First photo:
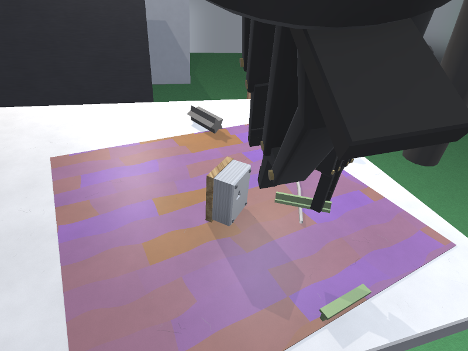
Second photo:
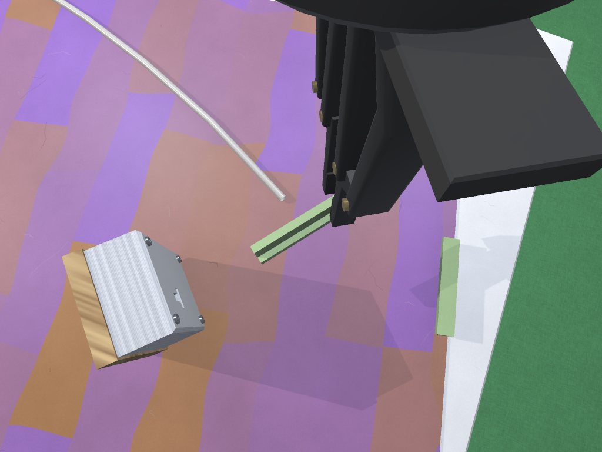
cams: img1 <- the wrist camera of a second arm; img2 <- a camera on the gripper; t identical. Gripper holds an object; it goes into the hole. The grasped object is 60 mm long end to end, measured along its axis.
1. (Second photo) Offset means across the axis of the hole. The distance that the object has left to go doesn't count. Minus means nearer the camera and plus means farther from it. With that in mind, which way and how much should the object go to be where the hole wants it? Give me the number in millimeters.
+13.0 mm
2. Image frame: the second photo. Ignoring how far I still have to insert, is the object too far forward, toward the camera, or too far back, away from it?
It's too far forward.
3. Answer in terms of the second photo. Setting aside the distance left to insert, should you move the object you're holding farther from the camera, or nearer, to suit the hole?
Farther
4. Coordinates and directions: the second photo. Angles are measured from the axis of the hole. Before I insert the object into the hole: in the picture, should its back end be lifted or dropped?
Dropped
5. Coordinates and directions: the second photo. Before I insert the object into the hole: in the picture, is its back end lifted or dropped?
Lifted
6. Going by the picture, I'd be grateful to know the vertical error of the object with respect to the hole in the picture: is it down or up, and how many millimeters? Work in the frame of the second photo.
Up, 4.9 mm
